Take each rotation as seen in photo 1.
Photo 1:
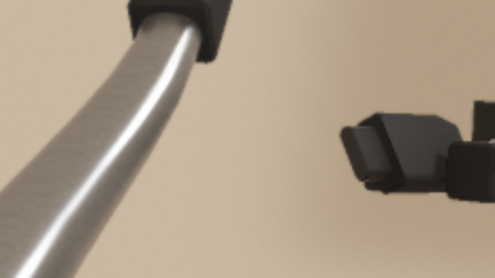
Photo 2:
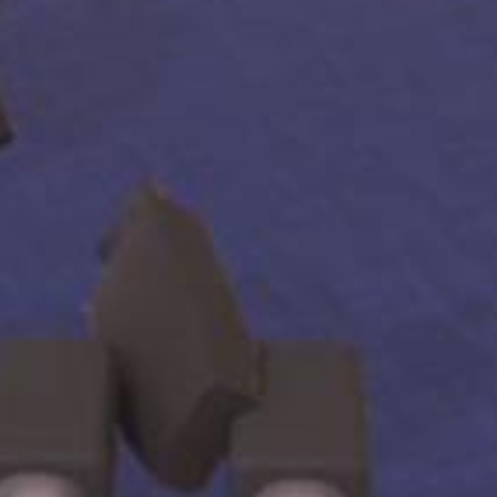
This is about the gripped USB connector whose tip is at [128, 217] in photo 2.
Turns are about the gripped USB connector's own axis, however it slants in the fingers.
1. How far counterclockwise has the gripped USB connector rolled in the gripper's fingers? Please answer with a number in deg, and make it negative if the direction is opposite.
29
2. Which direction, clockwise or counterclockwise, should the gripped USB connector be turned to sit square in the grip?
clockwise
